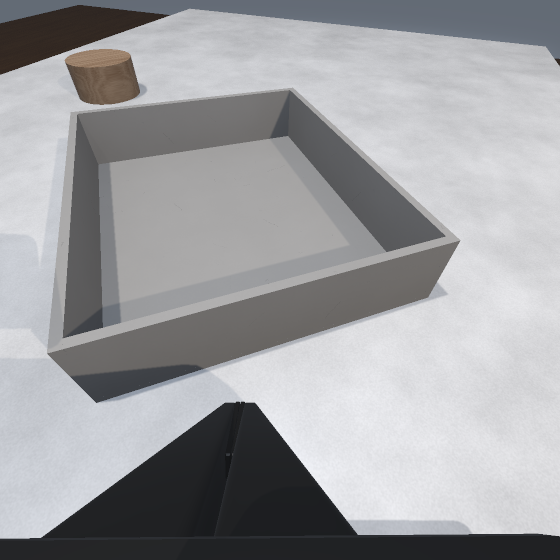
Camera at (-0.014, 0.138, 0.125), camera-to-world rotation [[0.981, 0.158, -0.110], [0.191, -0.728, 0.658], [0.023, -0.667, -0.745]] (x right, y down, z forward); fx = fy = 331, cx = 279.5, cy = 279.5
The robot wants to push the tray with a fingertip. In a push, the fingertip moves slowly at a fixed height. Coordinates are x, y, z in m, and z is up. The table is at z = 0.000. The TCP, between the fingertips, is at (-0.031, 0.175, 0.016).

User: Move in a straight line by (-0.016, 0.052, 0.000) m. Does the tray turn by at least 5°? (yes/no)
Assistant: no

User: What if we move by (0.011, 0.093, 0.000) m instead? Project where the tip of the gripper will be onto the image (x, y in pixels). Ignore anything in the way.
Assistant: (311, 234)

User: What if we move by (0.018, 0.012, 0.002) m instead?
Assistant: (302, 384)

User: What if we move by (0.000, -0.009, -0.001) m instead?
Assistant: (232, 439)

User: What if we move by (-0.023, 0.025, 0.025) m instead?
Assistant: (186, 293)

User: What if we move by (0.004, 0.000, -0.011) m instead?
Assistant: (253, 425)

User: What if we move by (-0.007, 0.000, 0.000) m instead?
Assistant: (218, 406)
